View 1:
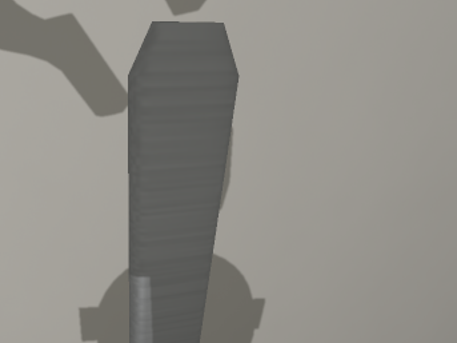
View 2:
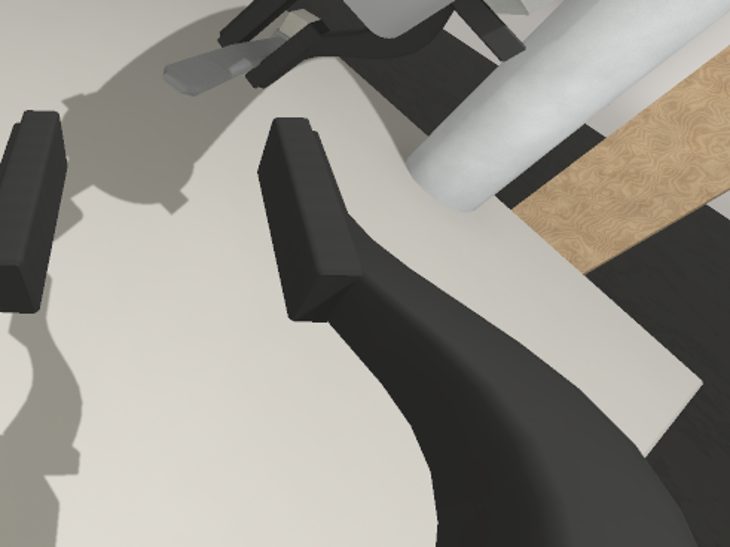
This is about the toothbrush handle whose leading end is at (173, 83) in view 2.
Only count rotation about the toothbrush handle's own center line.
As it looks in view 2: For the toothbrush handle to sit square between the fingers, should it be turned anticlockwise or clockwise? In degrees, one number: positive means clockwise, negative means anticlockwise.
19

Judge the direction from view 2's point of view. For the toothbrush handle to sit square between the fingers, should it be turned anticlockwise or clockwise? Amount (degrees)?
Clockwise, 19°

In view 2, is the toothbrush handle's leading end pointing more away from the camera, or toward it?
Toward

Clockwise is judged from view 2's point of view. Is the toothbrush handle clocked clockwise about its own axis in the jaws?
No
